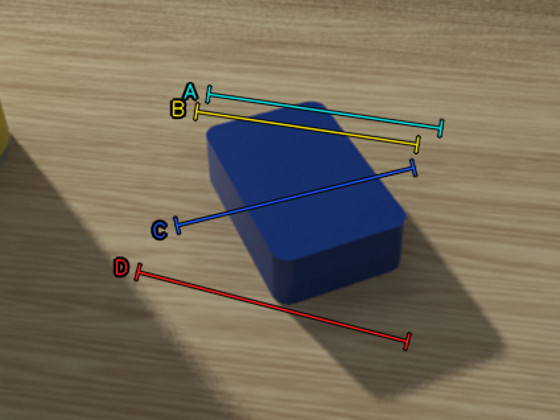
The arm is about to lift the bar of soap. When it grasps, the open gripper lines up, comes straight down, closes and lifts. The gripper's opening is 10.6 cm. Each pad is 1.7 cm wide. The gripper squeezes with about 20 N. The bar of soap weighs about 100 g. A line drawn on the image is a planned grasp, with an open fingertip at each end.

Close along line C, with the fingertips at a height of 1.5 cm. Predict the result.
It's held firmly, and lifts cleanly.
